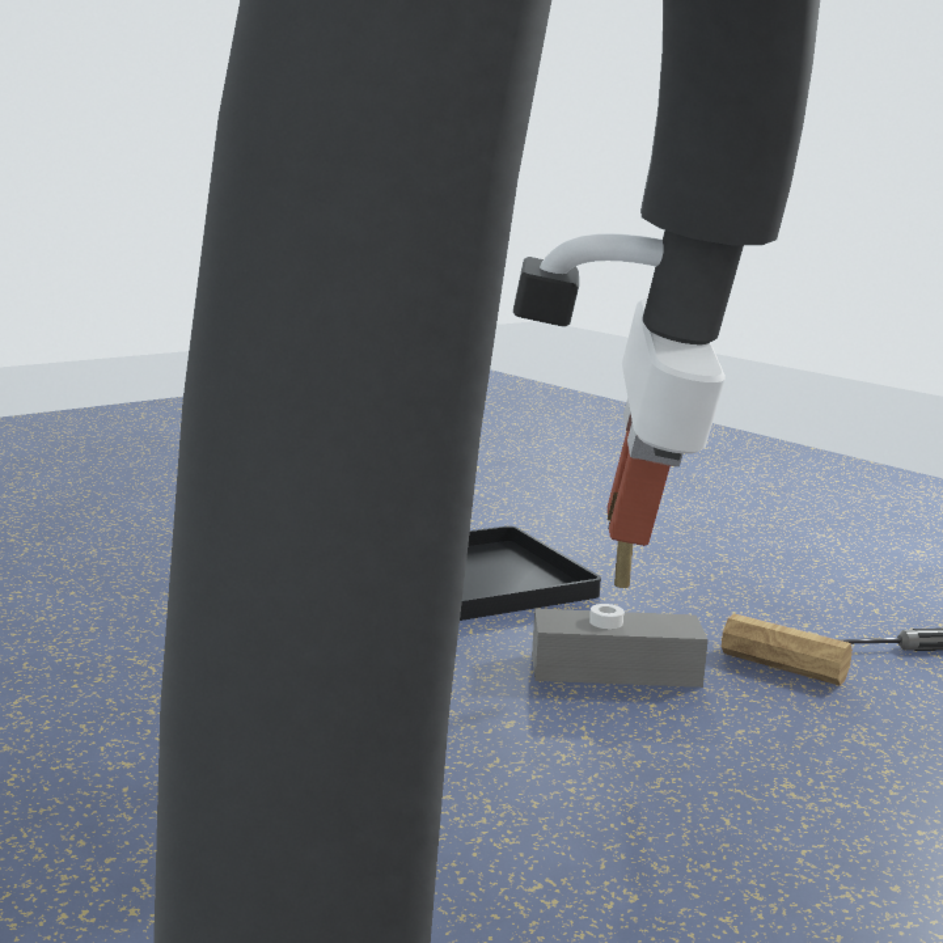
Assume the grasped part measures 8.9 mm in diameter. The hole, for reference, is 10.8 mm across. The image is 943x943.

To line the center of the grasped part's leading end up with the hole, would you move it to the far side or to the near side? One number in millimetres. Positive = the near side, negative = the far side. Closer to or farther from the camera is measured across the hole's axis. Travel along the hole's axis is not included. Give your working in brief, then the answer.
Bottom at (621, 585), hole at (607, 609)
Gap along the axis ≈ 20.5 mm
Pushed straight in, it lands at (619, 618)
Its miss has a component of 7.4 px to the near side
Scale that way ≈ 0.64 px/mm
Offset = 7.4 / 0.64 = 11.6 mm
Final answer: -11.6
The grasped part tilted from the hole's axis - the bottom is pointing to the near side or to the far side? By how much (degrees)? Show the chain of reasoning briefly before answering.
If it were straight, the grasped part would be seen about 70° from end-on
It's seen about 67° from end-on
Its top leans 70 - 67 = 3° to the near side, so its bottom points to the far side
Final answer: Far side, 3°
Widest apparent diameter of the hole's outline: 18 px
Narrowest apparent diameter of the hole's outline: 7 px
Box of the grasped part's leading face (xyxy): [614, 582, 629, 588]
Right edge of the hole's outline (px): (616, 610)
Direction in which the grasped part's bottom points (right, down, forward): [-0.04, 0.95, 0.31]
